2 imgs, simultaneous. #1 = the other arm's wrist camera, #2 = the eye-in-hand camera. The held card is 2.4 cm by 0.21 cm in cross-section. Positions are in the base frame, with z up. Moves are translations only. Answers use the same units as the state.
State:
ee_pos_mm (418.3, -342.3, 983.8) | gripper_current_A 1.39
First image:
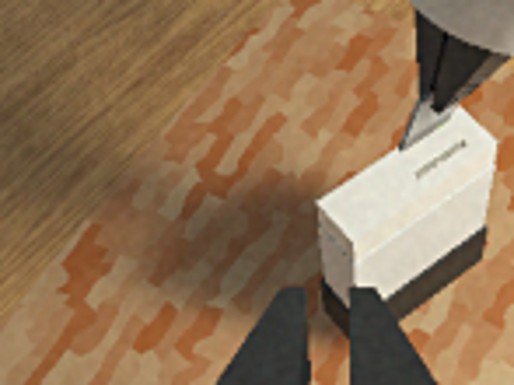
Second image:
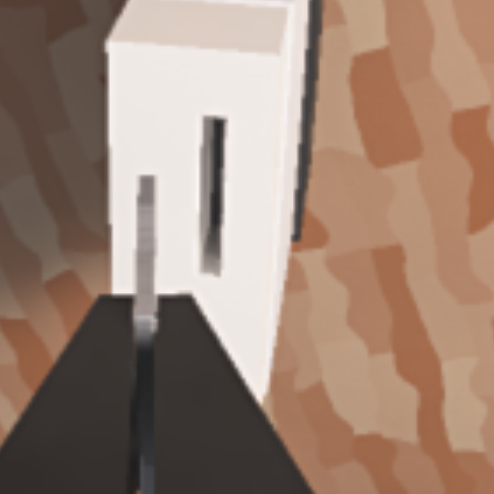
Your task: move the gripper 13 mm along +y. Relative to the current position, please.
(0.0, 13.0, 0.0)
